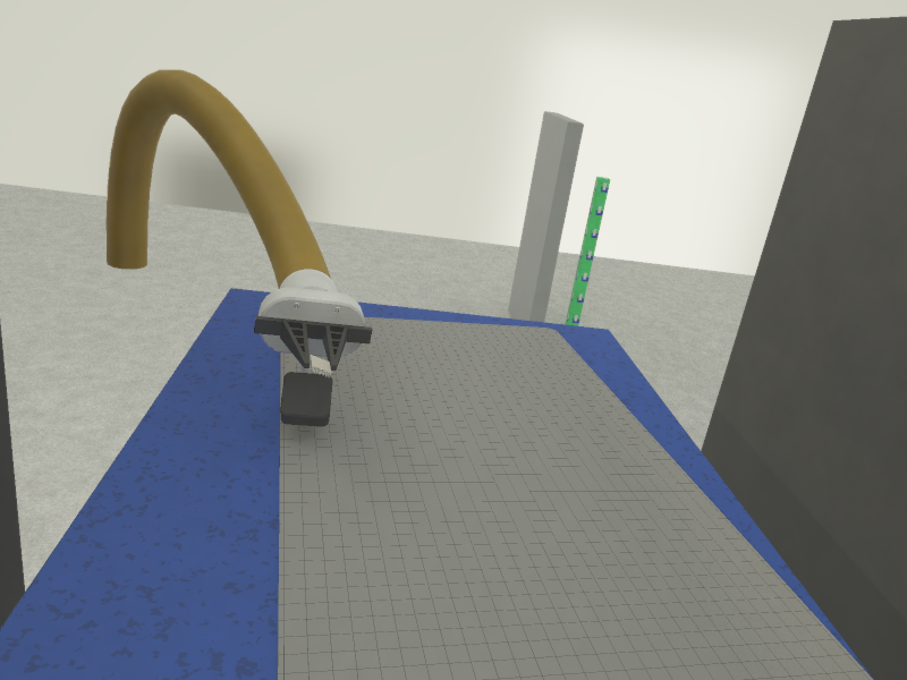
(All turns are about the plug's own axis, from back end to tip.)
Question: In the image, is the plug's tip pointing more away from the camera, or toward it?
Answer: Toward
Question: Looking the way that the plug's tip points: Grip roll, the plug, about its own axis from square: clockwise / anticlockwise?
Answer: Anticlockwise
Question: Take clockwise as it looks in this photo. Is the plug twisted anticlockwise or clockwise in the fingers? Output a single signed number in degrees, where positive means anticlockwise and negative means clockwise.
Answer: -18
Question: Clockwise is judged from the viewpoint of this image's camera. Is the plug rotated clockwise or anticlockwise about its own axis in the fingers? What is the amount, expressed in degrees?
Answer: Clockwise, 18 deg
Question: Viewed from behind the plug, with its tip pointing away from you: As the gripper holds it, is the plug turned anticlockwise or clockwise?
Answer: Anticlockwise
